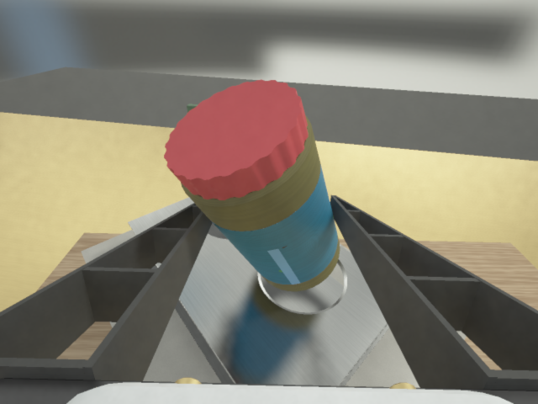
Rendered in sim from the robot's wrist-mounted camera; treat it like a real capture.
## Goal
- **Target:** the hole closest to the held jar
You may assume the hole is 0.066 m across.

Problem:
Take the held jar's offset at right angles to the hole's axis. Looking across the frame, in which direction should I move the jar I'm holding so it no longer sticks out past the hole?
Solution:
To the right.

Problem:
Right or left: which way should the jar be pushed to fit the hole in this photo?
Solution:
It should be pushed to the right.

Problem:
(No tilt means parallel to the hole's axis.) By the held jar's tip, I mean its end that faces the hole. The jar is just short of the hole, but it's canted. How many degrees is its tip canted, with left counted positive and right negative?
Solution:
-16.5°

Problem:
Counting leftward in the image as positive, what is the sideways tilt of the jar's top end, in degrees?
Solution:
16.5°

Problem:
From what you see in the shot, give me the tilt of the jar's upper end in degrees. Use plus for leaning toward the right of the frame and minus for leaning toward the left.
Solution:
-16.5°

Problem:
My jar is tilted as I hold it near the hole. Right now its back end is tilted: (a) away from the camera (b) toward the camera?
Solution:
b

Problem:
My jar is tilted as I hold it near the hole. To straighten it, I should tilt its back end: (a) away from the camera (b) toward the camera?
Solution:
a

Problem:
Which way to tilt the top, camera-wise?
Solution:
Away from the camera.

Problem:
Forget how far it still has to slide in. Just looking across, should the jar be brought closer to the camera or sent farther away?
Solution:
closer

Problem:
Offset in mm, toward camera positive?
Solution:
-2 mm
